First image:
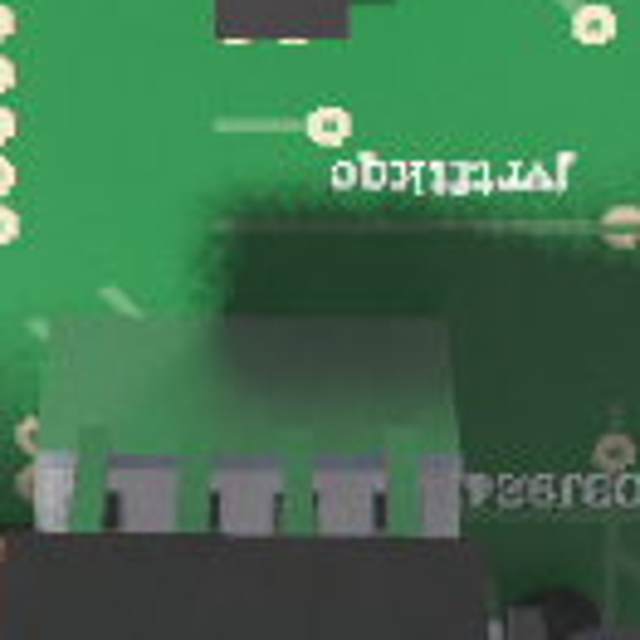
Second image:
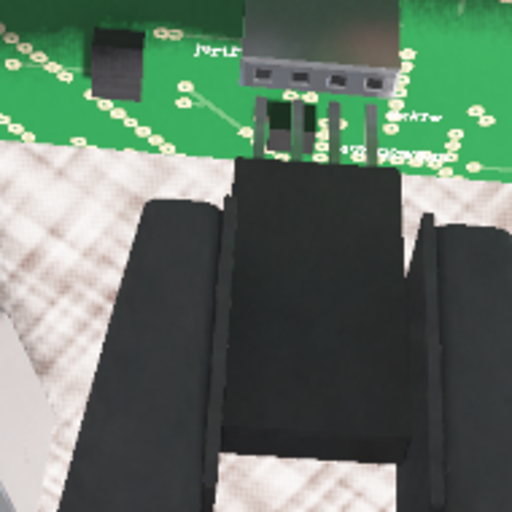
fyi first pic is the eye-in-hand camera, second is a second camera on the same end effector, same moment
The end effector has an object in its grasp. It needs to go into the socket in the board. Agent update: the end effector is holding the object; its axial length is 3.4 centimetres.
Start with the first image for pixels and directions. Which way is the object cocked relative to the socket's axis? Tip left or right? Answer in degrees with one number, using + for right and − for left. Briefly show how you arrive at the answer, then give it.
Tip at [247, 439]
10 mm back along its center line: [241, 627]
If it were straight, that would be at [247, 627]
The difference has a component of 5.1 px left
At about 31.97 px/mm, that's 5.1 / 31.97 = 0.2 mm
Its tail end leans asin(0.2 / 10) = 1° that way, so its tip points right
Final answer: 1

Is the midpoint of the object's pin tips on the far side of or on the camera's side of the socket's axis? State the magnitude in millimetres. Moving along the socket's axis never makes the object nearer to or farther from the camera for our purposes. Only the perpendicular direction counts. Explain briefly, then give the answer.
The first image: tip at [247, 439], socket at [247, 515]
The second image: tip at [315, 103], socket at [319, 80]
Let g be the gap along the axis, d the offset away from the first image's camera, and s the offset to the right in the first image
s ≈ 0.0 mm
In the first image it looks -2.5 mm out along the axis: 0.58 g + 0.82 d = -2.5
In the second image it looks 2.2 mm out along the axis: 0.78 g - 0.62 d - 0.06 s = 2.2
Solving: g = 0.3 mm, d = -3.2 mm
Final answer: Camera's side, 3.2 mm

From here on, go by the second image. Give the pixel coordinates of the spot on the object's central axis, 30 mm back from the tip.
[315, 396]

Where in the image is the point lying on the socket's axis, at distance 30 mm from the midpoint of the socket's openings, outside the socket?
[313, 374]

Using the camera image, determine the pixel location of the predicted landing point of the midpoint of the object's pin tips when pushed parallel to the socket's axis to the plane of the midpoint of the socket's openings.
[315, 101]

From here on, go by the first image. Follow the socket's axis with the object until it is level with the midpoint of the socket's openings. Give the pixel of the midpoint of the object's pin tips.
[247, 435]
